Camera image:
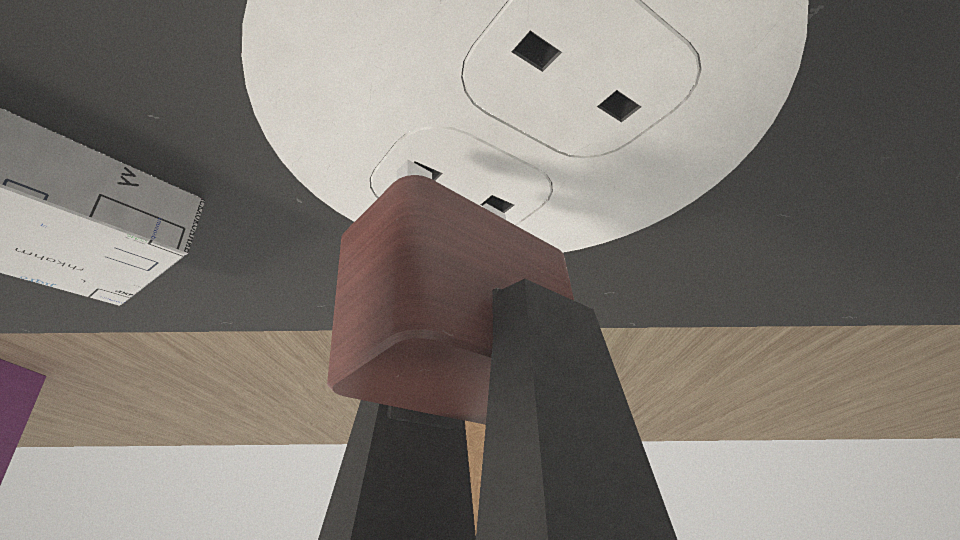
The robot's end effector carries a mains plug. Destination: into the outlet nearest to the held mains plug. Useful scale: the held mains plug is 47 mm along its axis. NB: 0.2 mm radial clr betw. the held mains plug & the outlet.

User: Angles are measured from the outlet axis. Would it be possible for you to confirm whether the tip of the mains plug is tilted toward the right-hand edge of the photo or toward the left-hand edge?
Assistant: It is tilted toward the left-hand edge.

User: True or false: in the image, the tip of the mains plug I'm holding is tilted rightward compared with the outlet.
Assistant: False

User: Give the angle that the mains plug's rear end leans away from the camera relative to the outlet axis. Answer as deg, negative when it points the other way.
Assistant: -6

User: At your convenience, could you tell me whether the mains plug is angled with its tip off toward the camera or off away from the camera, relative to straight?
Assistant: Away

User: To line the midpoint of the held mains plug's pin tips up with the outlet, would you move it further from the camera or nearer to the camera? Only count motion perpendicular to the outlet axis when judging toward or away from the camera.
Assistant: Further

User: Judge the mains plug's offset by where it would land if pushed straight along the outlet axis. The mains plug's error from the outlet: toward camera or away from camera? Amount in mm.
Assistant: Toward camera, 9 mm.

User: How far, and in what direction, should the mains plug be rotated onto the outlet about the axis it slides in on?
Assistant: 7 degrees counterclockwise

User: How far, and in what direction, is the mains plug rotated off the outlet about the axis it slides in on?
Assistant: 7 degrees clockwise

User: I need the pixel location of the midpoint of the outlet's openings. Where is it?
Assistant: [462, 189]

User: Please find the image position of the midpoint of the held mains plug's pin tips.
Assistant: [454, 192]

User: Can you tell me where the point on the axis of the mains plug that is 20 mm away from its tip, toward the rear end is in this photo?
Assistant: [459, 264]

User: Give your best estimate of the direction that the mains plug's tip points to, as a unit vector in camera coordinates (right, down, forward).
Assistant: [-0.08, -0.82, 0.57]

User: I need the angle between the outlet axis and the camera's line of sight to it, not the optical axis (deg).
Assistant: 52

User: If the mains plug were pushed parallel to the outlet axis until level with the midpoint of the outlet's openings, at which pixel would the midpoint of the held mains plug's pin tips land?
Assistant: [454, 166]
